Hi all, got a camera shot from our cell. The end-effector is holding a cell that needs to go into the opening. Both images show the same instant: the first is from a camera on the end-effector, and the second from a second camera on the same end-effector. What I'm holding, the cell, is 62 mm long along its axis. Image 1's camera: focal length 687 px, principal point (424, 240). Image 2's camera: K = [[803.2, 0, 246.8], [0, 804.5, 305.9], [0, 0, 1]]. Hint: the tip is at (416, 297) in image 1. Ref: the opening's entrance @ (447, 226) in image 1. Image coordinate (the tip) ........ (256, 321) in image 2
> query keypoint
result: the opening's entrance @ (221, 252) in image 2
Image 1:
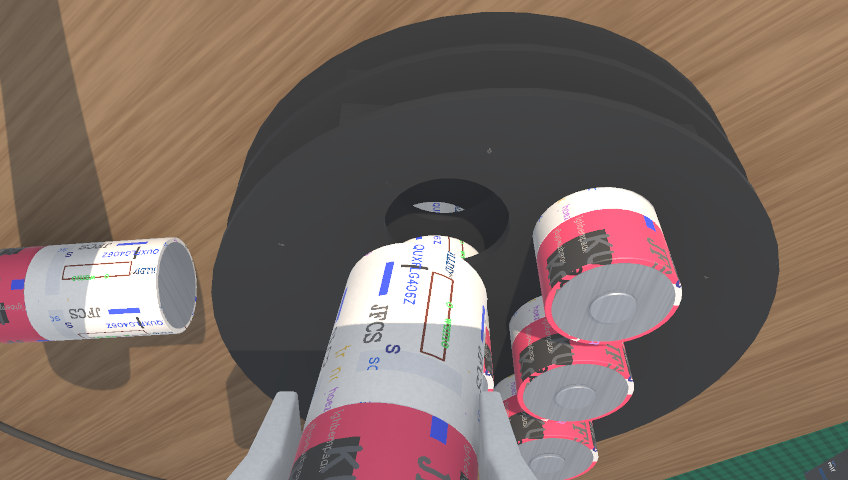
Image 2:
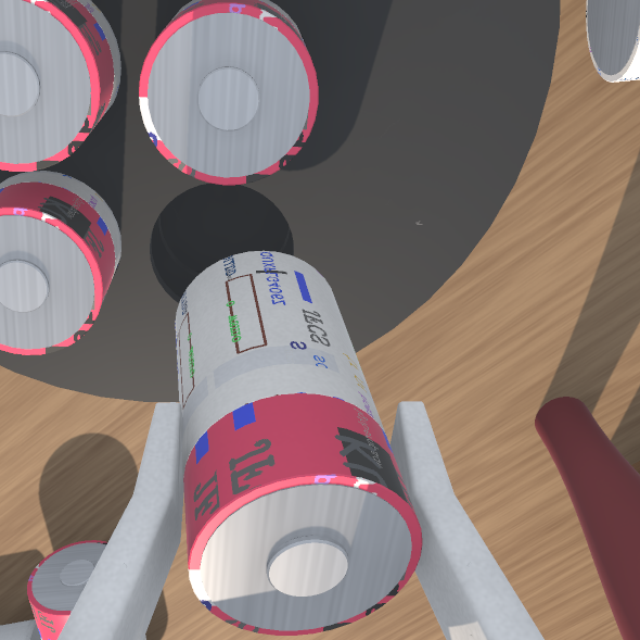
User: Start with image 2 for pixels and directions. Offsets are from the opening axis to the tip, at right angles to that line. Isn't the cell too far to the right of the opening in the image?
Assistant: Yes
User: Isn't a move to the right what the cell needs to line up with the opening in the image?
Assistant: No
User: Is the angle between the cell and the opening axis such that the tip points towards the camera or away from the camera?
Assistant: Towards
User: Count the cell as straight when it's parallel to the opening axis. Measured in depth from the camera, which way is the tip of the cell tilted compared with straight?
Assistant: Toward the camera
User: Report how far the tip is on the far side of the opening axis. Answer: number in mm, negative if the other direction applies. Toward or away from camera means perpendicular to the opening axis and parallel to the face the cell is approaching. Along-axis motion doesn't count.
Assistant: 3.7
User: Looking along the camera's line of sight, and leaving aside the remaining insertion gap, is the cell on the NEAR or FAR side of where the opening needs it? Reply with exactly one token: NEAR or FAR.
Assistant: FAR
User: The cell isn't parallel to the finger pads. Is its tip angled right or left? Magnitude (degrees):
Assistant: Left, 6°
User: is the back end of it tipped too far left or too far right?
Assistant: right
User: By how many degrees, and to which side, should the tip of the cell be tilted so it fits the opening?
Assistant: 7° to the right
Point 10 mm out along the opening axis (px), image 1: (448, 253)
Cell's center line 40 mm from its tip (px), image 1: (391, 441)
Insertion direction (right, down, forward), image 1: [0.00, -0.71, 0.71]
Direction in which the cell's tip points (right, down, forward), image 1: [0.11, -0.61, 0.78]
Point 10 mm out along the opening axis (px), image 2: (220, 269)
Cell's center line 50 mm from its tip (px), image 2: (294, 504)
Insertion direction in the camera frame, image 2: [0.01, -0.43, 0.90]
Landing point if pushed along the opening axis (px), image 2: (256, 268)
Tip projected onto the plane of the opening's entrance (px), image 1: (417, 215)
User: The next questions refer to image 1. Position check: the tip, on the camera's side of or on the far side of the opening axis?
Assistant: Camera's side
